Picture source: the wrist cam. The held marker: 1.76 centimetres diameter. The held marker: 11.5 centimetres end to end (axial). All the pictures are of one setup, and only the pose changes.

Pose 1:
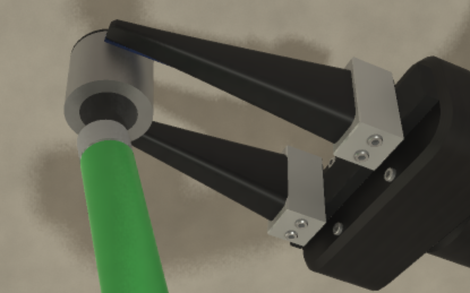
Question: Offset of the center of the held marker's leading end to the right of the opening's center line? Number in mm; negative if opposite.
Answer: -1.4

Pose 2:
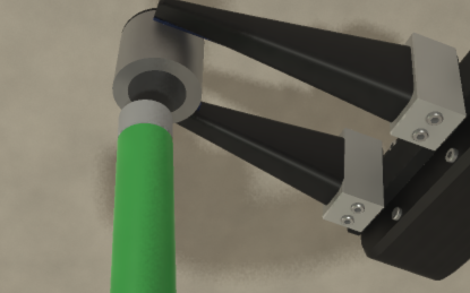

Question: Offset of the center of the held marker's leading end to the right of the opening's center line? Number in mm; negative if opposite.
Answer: -2.9

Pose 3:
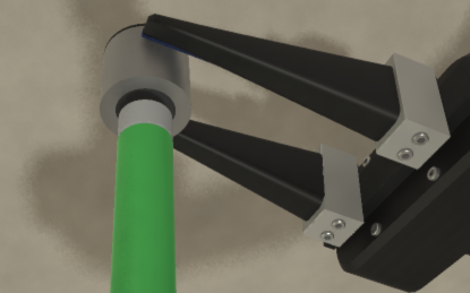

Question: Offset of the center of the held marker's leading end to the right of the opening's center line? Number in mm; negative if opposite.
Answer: 0.0
